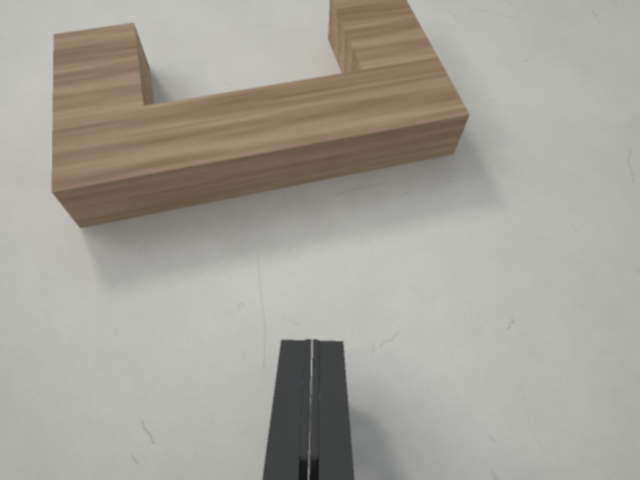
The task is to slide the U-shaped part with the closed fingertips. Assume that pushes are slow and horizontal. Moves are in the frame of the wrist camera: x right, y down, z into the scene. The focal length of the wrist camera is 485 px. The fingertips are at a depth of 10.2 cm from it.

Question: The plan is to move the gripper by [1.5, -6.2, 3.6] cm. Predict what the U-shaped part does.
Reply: It slides, and turns counterclockwise by about 20° (seen from above).
